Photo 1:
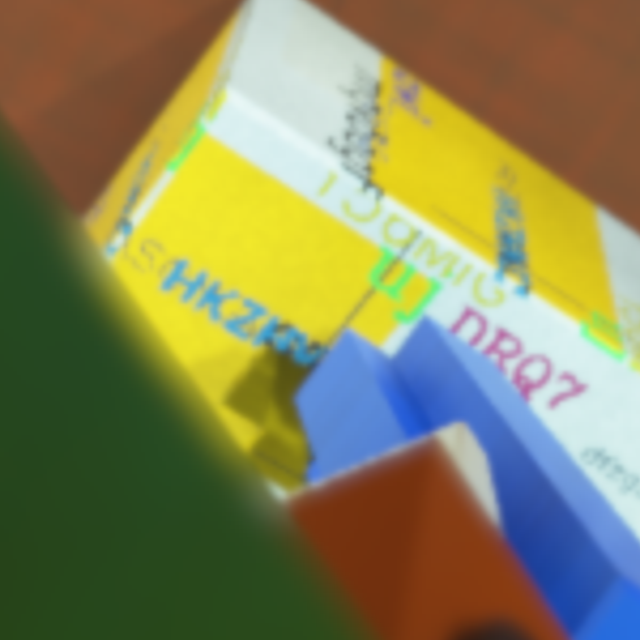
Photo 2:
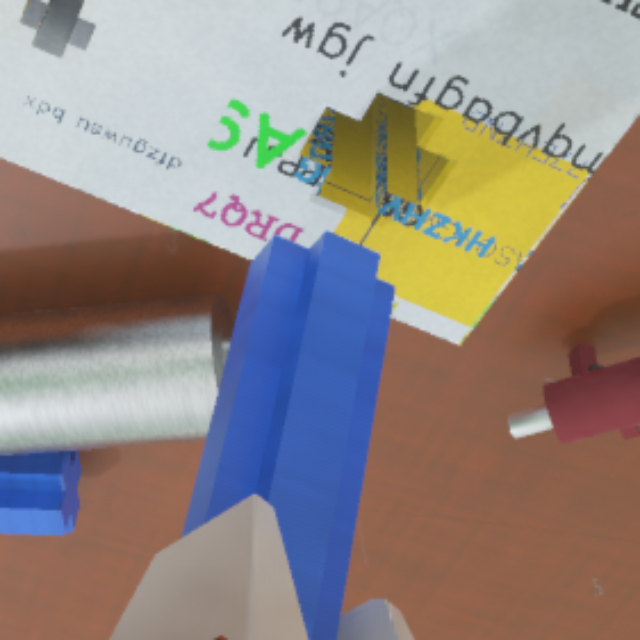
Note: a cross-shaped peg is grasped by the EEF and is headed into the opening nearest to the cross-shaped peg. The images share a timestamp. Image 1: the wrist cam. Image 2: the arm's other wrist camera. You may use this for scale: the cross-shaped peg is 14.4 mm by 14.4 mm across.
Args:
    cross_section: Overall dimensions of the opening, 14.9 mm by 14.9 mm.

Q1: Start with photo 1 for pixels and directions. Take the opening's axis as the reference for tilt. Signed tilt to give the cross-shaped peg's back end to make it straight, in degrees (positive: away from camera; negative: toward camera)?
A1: +15°

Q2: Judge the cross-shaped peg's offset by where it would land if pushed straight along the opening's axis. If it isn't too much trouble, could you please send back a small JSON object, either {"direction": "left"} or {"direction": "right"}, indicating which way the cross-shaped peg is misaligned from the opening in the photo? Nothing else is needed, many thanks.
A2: {"direction": "right"}

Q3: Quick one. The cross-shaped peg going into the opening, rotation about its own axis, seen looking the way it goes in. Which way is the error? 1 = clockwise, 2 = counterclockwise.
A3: 1

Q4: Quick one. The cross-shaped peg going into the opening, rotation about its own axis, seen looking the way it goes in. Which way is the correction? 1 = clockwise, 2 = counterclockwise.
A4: 2

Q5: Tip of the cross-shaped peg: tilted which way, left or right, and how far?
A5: 9° to the left

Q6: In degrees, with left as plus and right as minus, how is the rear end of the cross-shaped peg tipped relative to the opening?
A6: -9°

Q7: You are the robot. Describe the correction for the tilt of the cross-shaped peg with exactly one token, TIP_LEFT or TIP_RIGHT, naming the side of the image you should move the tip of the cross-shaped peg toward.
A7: TIP_RIGHT

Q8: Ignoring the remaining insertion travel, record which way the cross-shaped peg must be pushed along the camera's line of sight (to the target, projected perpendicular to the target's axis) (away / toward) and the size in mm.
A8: Away, 7 mm
